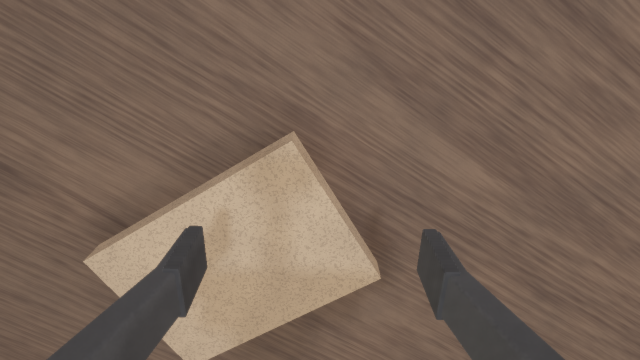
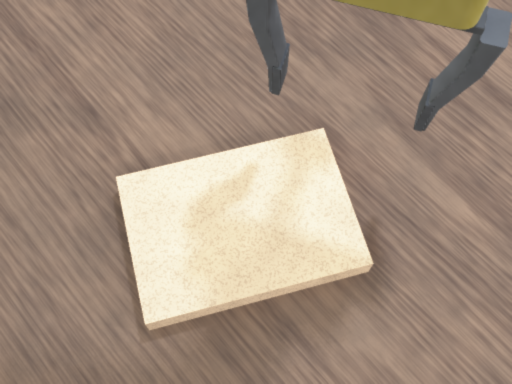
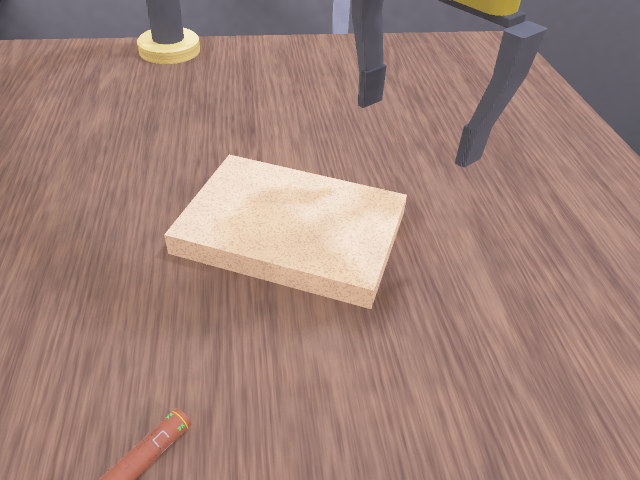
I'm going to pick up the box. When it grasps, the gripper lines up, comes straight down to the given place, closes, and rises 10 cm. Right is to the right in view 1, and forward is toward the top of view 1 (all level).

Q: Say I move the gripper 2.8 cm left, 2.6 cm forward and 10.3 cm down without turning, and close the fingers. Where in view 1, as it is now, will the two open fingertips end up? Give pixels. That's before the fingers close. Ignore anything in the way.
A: [200, 135] and [347, 138]

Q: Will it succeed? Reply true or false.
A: false

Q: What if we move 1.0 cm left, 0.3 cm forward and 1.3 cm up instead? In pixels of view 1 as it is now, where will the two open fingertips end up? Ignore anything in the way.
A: [175, 257] and [405, 260]

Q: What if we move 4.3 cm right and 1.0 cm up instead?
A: [291, 258] and [515, 261]

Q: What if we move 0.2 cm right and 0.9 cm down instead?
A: [213, 237] and [418, 239]

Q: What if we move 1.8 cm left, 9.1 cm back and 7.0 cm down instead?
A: [220, 297] and [359, 298]
